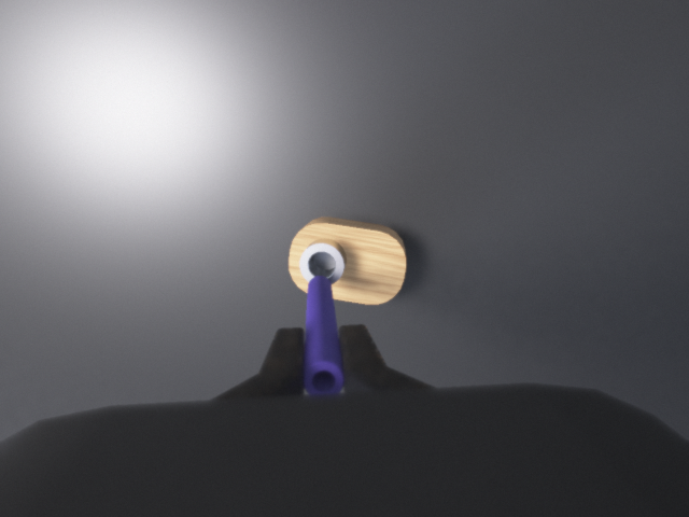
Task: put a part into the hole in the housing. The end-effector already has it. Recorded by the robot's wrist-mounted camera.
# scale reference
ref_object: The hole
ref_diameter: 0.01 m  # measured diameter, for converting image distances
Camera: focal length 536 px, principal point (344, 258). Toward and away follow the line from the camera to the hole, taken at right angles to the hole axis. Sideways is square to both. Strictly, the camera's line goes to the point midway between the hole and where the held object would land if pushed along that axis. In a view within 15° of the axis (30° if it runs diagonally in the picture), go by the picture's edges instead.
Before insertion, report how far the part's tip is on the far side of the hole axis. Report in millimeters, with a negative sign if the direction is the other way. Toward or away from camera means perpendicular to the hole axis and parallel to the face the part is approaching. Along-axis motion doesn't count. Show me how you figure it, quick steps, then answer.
Tip at (319, 287), hole at (321, 265)
Gap along the axis ≈ 6.8 mm
Pushed straight in, it lands at (322, 282)
Its miss has a component of 14.5 px to the far side
Scale that way ≈ 2.63 px/mm
Offset = 14.5 / 2.63 = 5.5 mm
Answer: +5.5
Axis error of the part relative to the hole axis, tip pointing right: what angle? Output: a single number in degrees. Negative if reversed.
-7
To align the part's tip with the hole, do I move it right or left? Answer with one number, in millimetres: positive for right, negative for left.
-3.2
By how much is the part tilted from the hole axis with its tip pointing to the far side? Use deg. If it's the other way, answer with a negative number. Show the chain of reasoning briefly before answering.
Tip at (319, 287)
50 mm back along its center line: (321, 333)
If it were straight, that would be at (292, 339)
The difference has a component of 18.3 px to the near side
At about 3.55 px/mm, that's 18.3 / 3.55 = 5.2 mm
Its tail end leans asin(5.2 / 50) = 6° that way, so its tip points to the far side
Answer: +6
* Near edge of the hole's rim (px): (328, 253)
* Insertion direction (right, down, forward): [0.10, -0.22, 0.97]
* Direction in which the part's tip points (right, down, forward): [-0.06, -0.19, 0.98]
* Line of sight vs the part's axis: 14°
